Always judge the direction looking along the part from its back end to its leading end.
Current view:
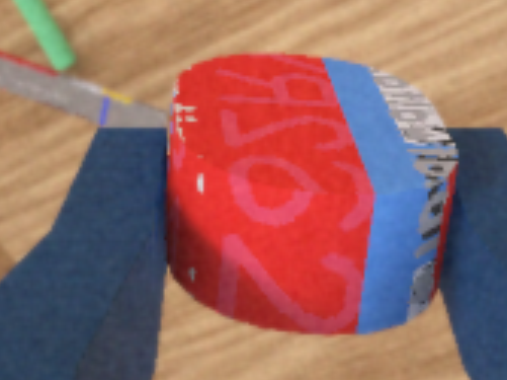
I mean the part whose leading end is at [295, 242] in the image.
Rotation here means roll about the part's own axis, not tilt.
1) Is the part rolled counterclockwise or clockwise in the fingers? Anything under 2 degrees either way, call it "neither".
Counterclockwise
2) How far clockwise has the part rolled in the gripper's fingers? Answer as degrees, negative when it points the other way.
-4
